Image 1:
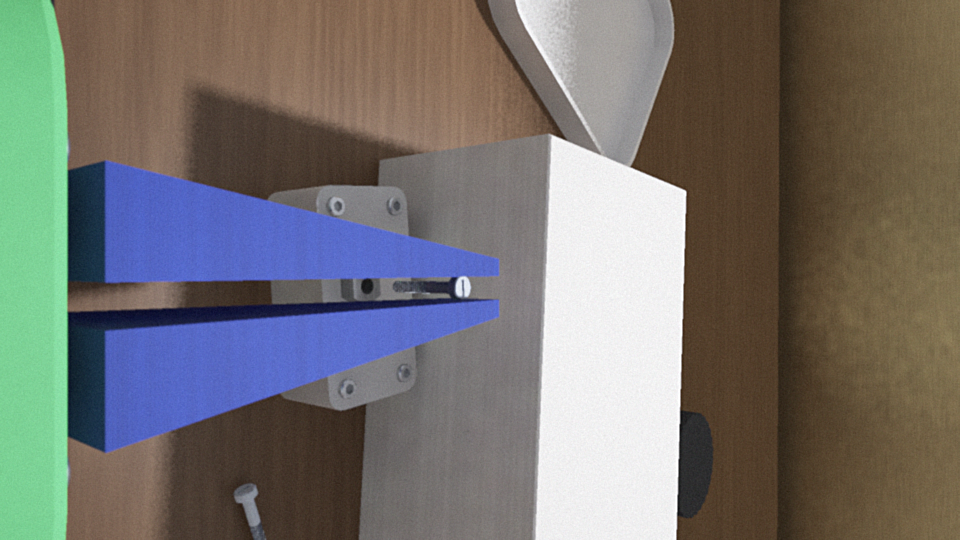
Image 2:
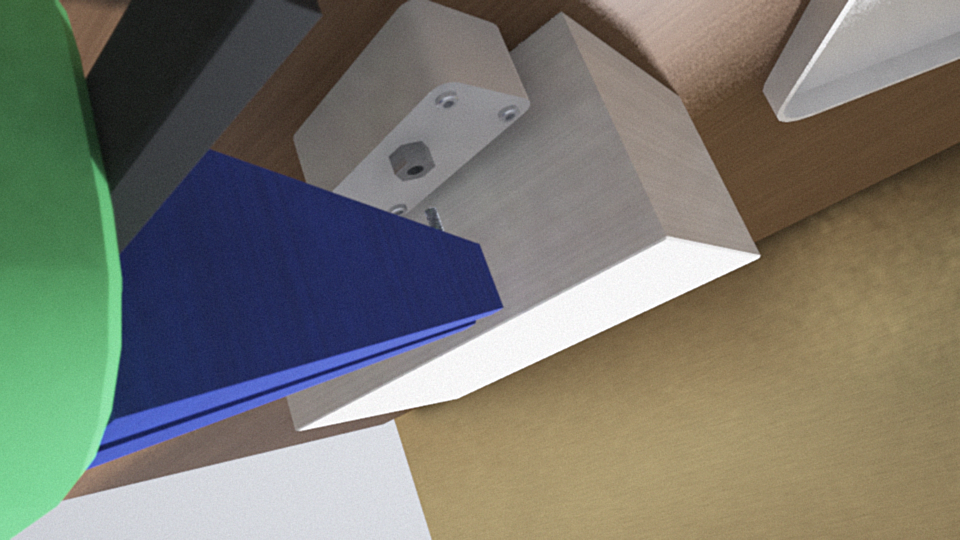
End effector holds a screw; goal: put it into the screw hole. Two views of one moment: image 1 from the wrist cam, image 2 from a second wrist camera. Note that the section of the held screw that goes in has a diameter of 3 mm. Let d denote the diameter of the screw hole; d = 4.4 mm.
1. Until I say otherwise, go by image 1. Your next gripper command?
It's lined up and straight, so guide it straight in.
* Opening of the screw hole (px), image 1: x=367, y=286
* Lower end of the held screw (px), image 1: x=396, y=286
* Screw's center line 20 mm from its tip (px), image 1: x=456, y=287
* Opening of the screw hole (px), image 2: x=415, y=170
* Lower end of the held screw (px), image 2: x=430, y=209
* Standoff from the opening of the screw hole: 0.0110 m
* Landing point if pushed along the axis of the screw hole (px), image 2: x=415, y=170
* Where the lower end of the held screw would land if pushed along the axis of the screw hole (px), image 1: x=367, y=285
